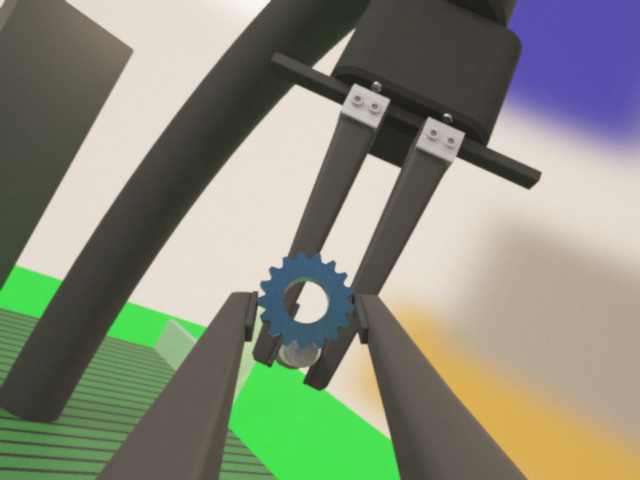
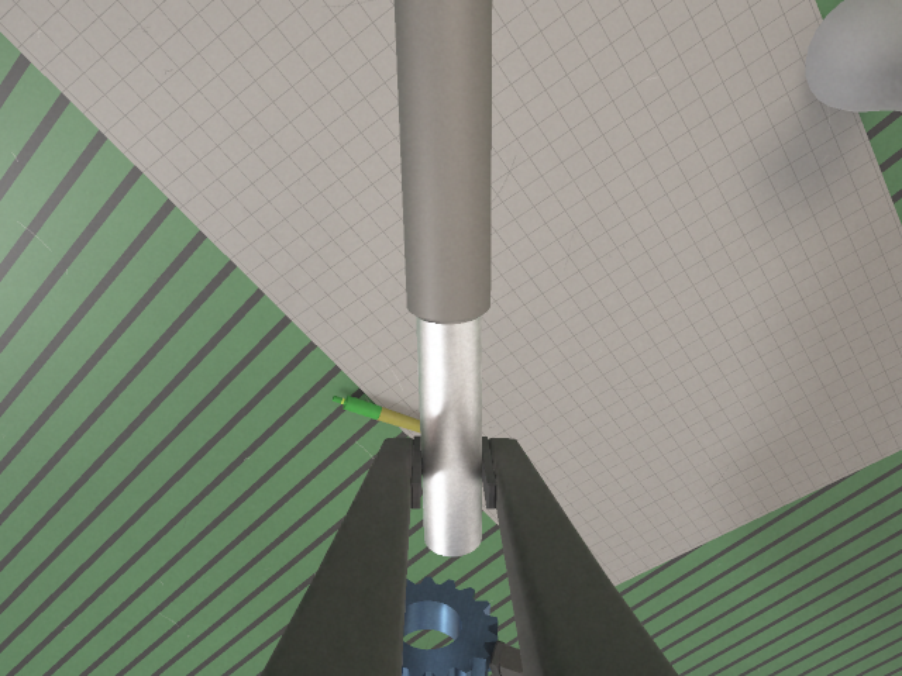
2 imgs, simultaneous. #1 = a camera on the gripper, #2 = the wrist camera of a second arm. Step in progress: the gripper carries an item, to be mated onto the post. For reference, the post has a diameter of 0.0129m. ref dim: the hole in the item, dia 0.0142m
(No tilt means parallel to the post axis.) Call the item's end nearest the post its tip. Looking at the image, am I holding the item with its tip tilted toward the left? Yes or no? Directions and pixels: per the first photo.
No

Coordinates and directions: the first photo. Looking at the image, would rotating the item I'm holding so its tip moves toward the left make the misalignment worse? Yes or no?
No

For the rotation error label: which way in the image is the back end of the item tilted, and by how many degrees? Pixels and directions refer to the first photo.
Left, 2°

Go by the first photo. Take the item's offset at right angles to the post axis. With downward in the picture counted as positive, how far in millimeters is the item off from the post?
-14.1 mm

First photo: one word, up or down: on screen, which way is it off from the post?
up

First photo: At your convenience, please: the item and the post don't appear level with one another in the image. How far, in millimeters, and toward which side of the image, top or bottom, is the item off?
Toward the top, 14.1 mm

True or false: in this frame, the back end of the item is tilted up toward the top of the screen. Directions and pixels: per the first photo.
True

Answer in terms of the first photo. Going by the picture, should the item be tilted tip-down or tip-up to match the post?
tip-up

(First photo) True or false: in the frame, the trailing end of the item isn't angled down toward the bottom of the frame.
True
